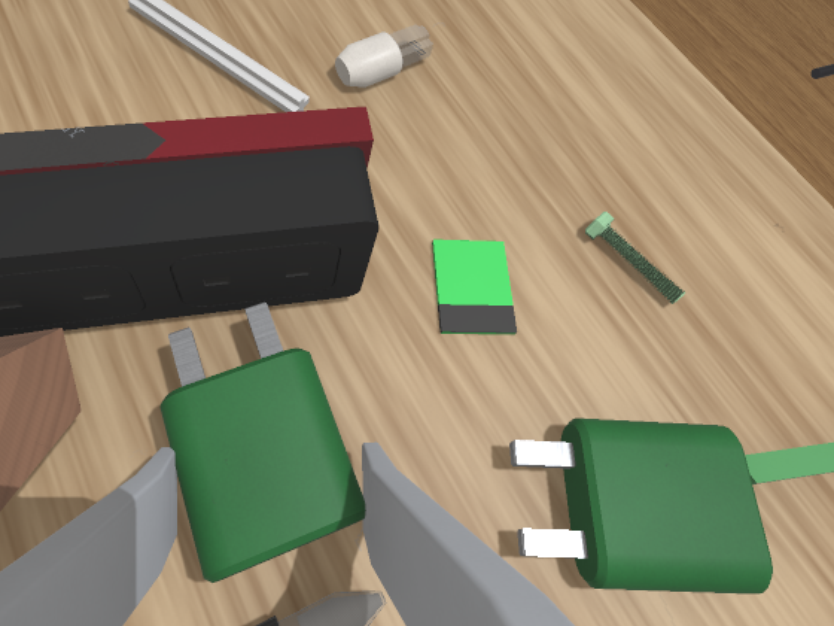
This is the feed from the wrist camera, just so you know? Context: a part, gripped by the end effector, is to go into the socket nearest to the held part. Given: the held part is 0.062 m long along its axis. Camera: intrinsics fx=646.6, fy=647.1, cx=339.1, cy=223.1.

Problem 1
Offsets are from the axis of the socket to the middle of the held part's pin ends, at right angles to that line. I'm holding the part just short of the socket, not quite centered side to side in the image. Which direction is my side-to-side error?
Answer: Leftward.
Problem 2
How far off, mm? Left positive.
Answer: 11.9 mm
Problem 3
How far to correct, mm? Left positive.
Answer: -11.9 mm
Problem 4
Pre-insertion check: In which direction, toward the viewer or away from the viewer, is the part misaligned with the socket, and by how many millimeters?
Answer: Away from the viewer, 13.8 mm
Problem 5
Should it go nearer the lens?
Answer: Yes
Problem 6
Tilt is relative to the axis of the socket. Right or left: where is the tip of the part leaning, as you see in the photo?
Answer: left
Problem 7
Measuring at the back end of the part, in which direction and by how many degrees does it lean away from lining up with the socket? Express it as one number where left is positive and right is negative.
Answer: -12°
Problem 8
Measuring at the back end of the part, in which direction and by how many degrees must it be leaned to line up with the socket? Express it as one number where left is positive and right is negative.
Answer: +12°
